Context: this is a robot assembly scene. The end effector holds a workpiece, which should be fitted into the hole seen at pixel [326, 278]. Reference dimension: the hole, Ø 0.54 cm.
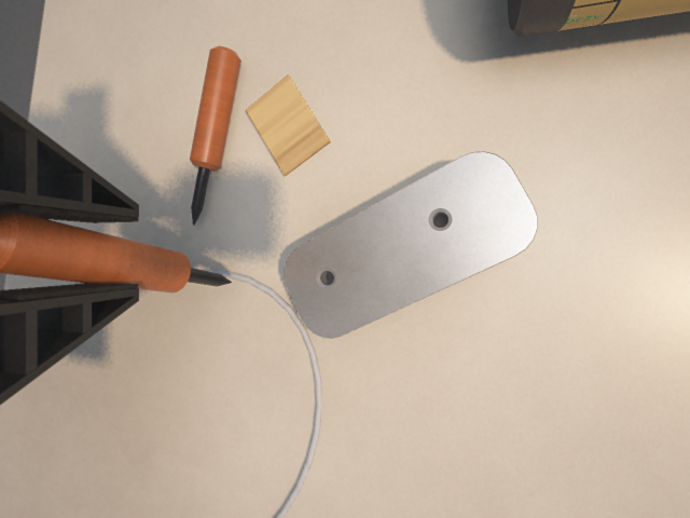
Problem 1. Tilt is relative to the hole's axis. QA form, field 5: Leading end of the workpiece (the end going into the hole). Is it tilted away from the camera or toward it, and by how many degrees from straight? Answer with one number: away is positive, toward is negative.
-5°
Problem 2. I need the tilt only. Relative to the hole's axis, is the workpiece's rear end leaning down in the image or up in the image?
up
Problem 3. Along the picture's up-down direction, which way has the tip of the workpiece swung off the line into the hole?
Downward
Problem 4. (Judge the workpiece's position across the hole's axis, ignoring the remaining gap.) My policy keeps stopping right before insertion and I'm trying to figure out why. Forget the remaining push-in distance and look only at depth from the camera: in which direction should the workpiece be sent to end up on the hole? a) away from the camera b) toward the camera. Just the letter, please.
b
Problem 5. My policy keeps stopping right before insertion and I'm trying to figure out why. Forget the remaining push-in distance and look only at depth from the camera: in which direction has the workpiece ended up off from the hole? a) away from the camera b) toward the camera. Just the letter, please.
a
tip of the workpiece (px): [230, 282]
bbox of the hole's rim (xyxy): [319, 270, 333, 285]
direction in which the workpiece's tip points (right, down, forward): [0.40, 0.19, 0.90]
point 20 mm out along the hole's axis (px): [305, 282]
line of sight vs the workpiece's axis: 40°
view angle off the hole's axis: 19°
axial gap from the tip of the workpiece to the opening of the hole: 2.6 mm
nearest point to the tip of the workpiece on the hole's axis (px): [323, 278]
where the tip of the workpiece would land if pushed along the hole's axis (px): [234, 281]
